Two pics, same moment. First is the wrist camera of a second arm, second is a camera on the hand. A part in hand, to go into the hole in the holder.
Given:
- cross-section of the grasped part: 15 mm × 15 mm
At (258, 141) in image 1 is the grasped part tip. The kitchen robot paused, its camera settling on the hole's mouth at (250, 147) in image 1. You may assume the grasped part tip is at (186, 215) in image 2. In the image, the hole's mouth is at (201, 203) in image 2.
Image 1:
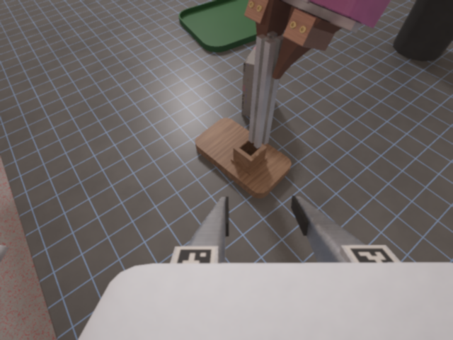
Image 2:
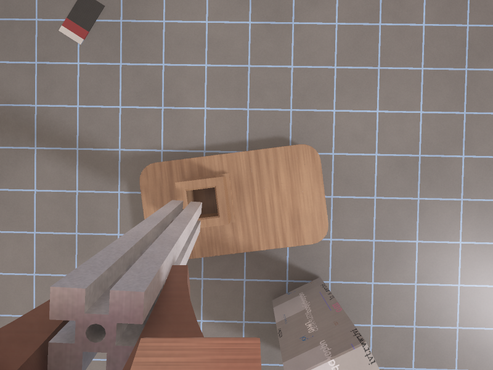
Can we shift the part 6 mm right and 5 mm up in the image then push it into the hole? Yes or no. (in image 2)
No. Swing the part's back end 3.9 degrees left and 3.8 degrees up in the image, pivoting on its leading end. Roll it 11.8 degrees counterclockwise, as seen from its back end. Then make that move, and guide it straight in.

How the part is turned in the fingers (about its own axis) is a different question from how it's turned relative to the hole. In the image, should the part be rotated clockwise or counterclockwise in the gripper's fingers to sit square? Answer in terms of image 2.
counterclockwise

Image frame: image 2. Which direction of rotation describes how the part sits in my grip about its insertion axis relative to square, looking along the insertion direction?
Clockwise

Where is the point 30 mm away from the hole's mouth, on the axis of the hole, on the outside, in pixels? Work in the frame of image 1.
(251, 129)

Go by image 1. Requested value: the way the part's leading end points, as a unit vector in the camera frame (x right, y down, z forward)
[0.02, 0.62, 0.78]

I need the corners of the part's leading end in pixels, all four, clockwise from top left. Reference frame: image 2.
(172, 199), (202, 202), (199, 231), (170, 229)

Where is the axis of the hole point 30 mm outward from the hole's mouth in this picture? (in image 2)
(191, 208)

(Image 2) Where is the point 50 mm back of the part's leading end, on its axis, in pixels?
(165, 242)

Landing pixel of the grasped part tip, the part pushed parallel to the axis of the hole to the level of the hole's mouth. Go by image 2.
(190, 213)

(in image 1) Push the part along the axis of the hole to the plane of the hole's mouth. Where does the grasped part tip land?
(257, 148)

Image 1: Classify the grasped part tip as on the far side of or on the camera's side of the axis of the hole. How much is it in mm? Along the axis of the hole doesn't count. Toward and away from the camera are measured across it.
0 mm
